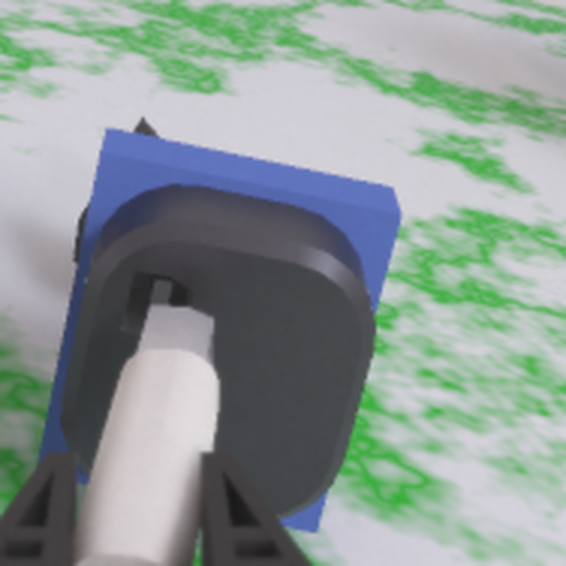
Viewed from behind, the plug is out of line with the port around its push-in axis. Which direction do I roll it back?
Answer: Clockwise
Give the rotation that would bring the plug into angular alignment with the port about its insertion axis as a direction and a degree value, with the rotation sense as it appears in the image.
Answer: clockwise 11 deg
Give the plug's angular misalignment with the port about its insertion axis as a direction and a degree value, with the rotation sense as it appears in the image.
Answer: anticlockwise 11 deg
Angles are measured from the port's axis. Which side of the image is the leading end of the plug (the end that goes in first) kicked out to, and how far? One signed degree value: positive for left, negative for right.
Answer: -4°
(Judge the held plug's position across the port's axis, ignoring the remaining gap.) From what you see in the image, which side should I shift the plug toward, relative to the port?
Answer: The left
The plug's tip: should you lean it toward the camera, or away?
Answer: away
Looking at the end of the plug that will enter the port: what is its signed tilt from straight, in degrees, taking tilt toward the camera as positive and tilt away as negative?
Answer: 2°
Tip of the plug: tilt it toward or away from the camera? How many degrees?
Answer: Away, 2°
